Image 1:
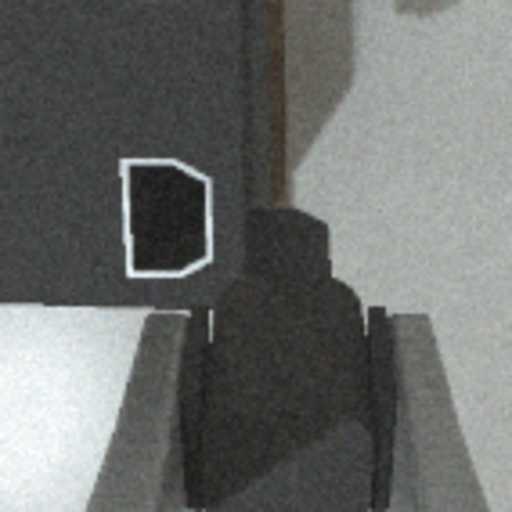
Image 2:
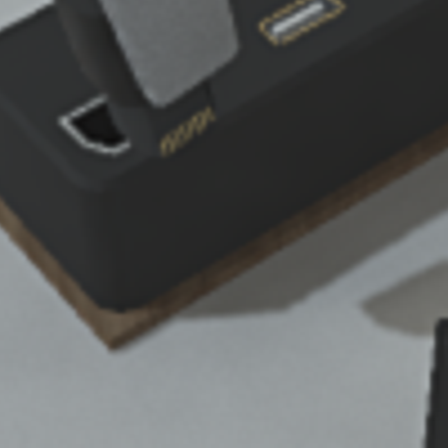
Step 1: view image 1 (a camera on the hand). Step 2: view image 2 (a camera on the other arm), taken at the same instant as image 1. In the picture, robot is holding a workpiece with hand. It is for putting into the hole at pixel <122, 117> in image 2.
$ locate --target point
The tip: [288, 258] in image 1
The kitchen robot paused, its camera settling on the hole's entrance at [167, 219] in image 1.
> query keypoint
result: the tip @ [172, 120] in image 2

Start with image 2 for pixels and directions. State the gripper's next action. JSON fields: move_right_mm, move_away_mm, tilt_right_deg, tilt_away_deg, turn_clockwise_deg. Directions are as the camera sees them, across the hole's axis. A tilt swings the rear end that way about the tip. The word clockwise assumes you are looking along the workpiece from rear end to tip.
{"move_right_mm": -7.3, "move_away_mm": 14.0, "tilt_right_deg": 8, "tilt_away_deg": 8, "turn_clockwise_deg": -1}
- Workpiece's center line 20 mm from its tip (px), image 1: [287, 364]
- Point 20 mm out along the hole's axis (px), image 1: [139, 278]
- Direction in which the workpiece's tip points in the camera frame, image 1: [-0.02, -0.41, 0.91]
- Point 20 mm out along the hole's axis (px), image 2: [108, 22]
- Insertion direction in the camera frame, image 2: [0.12, 0.74, 0.66]
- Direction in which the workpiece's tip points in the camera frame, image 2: [0.25, 0.62, 0.74]
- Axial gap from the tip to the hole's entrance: 12.2 mm
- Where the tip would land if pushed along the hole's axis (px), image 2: [179, 177]
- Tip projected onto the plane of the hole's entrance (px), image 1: [293, 224]
